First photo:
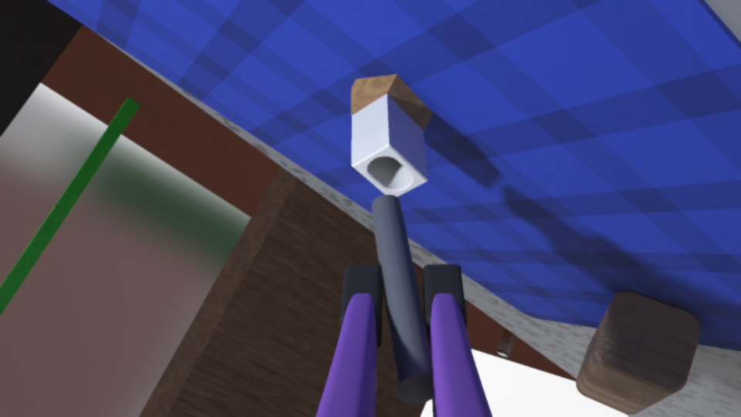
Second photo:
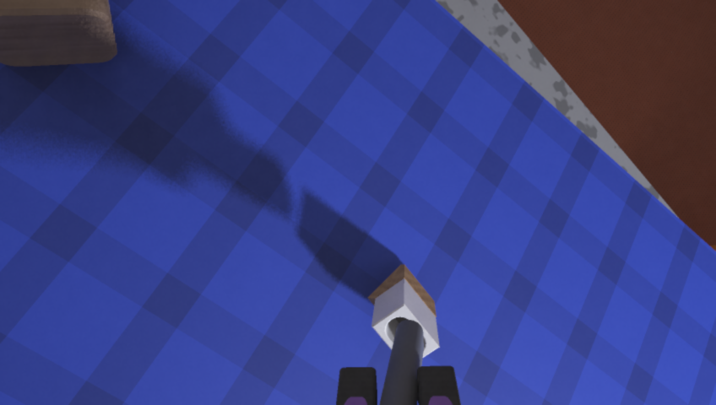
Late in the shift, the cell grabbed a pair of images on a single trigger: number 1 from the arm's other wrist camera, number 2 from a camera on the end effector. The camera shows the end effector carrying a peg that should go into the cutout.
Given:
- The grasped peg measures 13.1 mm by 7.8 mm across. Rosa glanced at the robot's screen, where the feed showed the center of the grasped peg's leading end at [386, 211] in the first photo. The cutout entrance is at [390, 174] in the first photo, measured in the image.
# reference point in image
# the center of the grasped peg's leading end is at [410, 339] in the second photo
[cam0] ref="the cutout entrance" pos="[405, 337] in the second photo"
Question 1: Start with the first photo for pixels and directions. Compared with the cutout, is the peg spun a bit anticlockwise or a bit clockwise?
clockwise
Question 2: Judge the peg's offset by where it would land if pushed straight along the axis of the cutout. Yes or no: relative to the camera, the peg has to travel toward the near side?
Yes
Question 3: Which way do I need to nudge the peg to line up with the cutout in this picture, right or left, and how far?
Right, 1.5 mm
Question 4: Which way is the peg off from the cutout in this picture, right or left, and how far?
Left, 1.5 mm
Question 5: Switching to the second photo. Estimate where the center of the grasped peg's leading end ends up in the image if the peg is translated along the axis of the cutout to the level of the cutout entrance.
[409, 324]
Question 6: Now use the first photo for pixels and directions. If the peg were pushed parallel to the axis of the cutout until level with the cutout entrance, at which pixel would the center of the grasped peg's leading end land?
[385, 185]
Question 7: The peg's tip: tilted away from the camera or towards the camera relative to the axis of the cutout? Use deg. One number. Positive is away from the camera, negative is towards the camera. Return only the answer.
3
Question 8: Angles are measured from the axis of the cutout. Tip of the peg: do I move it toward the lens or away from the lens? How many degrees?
Toward the lens, 3°
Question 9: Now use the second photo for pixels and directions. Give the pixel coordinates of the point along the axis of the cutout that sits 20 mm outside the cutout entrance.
[405, 373]
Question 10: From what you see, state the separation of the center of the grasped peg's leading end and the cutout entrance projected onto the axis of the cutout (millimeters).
9.7 mm
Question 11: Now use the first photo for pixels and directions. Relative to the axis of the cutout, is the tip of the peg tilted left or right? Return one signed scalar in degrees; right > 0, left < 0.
-6
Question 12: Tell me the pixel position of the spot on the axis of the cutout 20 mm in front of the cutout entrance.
[392, 231]
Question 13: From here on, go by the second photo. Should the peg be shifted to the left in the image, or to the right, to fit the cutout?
It should be shifted to the left.
